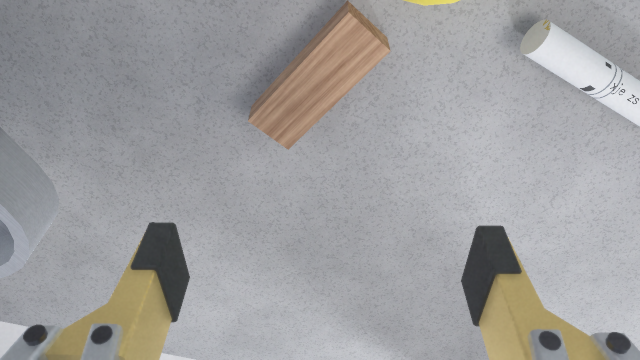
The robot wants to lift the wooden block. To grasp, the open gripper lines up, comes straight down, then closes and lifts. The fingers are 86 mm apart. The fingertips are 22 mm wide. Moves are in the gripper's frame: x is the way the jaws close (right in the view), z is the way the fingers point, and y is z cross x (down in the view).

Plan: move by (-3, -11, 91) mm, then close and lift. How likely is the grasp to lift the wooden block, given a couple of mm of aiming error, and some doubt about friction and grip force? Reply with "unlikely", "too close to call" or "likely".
too close to call

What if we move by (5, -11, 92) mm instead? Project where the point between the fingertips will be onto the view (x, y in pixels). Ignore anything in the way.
(338, 79)
